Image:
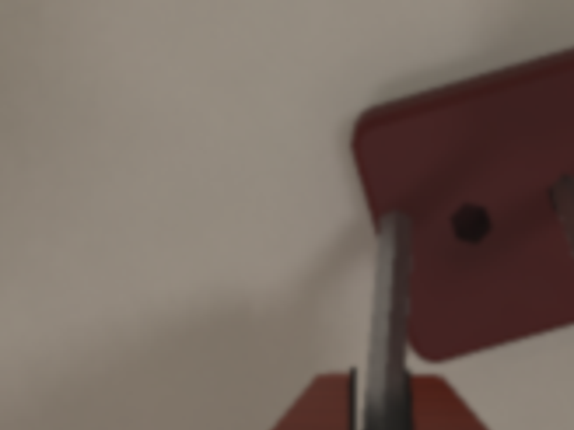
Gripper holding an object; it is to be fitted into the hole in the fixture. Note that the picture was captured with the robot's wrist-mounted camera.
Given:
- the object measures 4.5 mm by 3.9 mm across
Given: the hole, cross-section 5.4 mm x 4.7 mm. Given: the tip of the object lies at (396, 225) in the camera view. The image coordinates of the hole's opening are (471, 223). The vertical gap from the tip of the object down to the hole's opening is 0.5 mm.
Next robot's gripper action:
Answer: Swing the object's tail end 10° to the near side, pivoting on its tip. Roll it 17° counterclockwise, as seen from its tail end. Move the object 9.3 mm right. Then slide it straight in.
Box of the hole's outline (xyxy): [450, 202, 491, 244]
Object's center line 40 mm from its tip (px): (383, 413)
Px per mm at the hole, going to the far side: 8.2
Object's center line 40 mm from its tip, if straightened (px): (390, 341)
